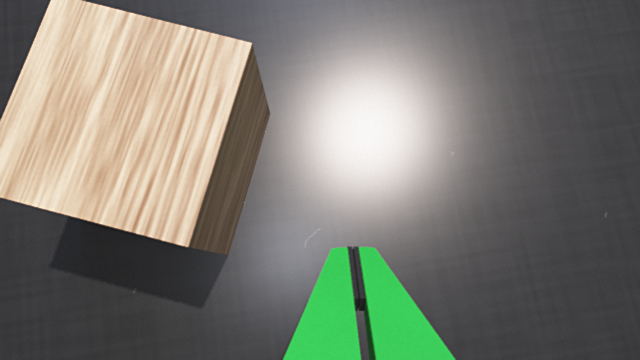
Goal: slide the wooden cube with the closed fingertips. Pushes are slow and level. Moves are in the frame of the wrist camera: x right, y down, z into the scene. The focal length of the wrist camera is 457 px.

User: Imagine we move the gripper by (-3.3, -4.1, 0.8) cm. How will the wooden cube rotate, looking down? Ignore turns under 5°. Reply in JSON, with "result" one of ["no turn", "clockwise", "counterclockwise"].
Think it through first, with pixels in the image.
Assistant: The push goes from (352, 252) to (222, 88).
In the image, it goes mostly up.
The center of mass is at (153, 143). Projected to the push's height, it's at (132, 126).
The push's line passes right of the center of mass.
Pushing up, right of the center of mass, turns it counterclockwise.
Answer: {"result": "counterclockwise"}
